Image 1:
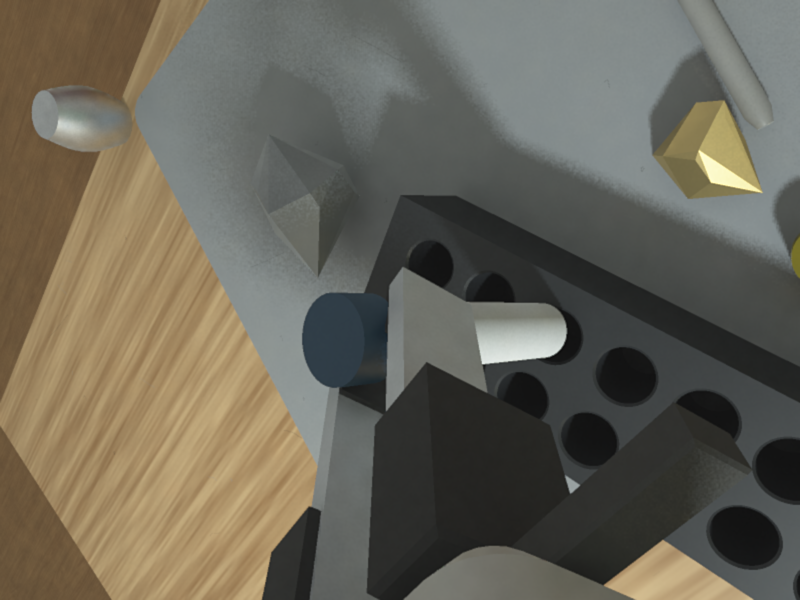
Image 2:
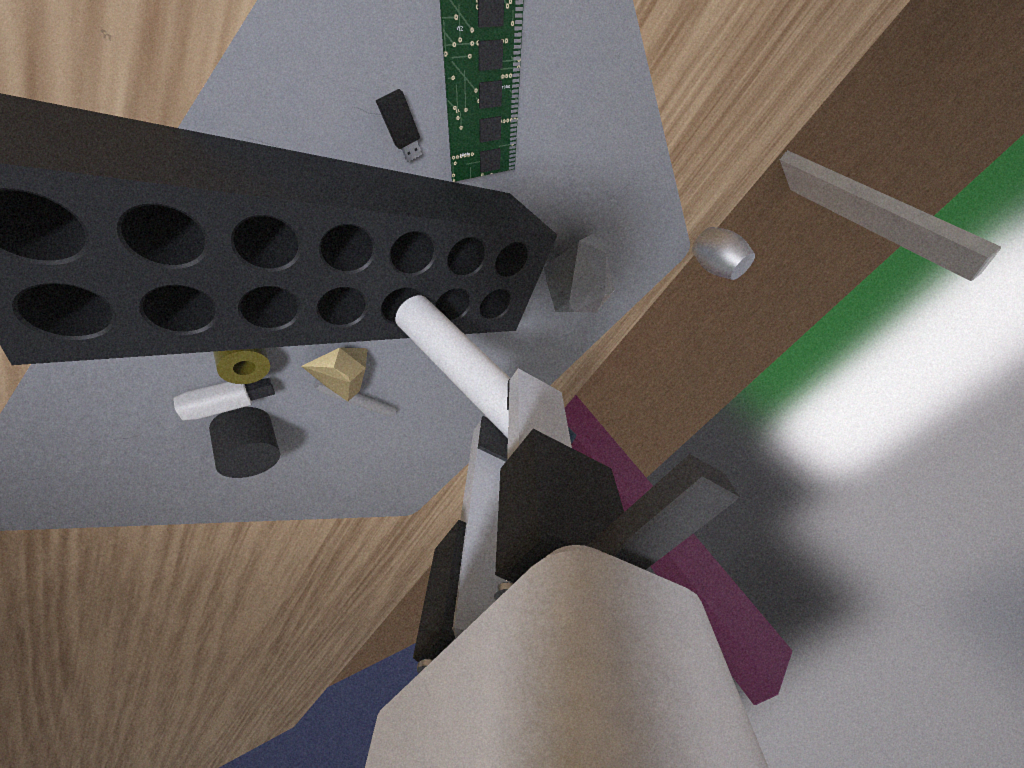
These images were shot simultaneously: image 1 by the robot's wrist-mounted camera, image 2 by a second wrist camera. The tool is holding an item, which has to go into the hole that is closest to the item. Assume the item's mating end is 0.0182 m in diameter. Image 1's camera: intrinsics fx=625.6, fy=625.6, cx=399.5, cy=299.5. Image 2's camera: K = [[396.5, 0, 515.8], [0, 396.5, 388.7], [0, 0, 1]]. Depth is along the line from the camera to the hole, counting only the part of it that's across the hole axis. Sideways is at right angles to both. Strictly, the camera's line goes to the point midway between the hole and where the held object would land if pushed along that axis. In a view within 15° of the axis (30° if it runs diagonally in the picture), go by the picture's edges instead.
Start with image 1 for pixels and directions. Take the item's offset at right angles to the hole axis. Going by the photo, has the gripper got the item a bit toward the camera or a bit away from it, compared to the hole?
A bit away from the camera, 1.0 mm.
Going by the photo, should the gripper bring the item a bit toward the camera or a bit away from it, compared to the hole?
A bit toward the camera, 1.0 mm.
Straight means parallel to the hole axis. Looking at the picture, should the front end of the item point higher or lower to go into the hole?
higher
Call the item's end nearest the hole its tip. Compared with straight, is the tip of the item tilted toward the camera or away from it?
The tip is tilted 6° toward the camera.
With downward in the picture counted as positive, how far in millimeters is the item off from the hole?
-3.2 mm
